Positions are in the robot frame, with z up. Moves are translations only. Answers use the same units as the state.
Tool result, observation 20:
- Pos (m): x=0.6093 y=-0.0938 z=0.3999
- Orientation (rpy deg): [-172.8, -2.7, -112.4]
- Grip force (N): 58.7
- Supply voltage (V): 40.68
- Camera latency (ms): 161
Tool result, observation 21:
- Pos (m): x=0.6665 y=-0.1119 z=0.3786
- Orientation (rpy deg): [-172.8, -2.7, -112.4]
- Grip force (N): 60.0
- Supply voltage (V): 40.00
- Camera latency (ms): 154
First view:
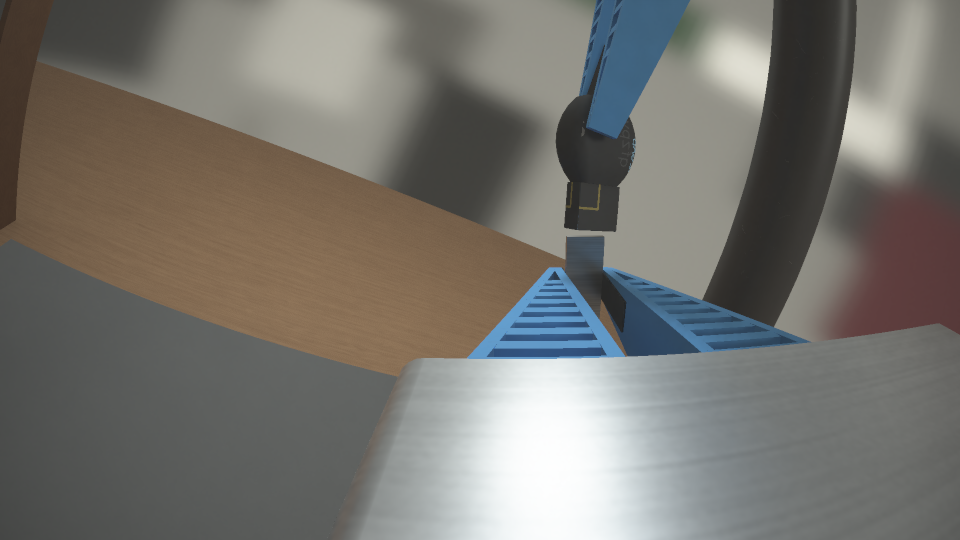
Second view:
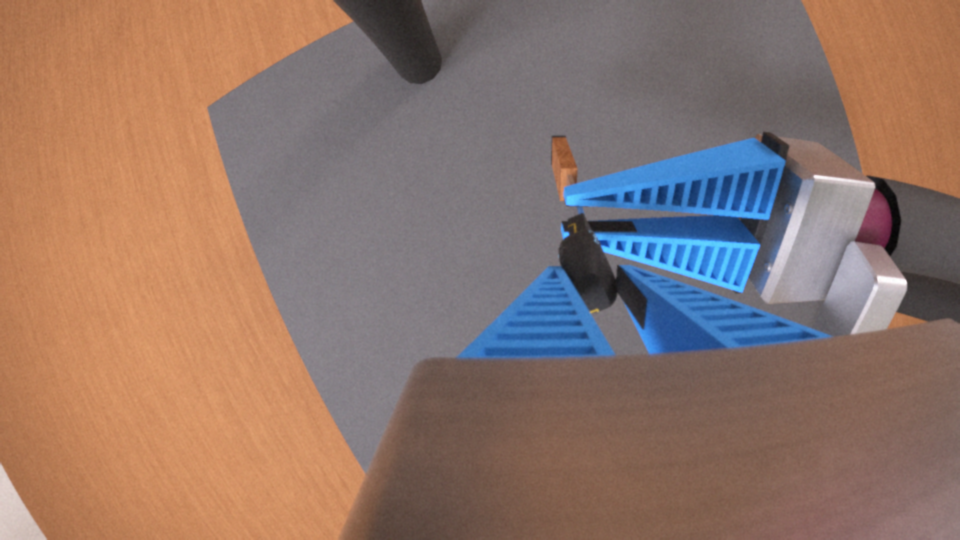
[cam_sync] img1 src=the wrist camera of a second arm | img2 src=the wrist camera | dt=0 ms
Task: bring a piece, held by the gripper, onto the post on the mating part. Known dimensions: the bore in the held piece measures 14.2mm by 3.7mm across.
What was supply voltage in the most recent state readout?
40.00 V
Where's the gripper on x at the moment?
0.6665 m
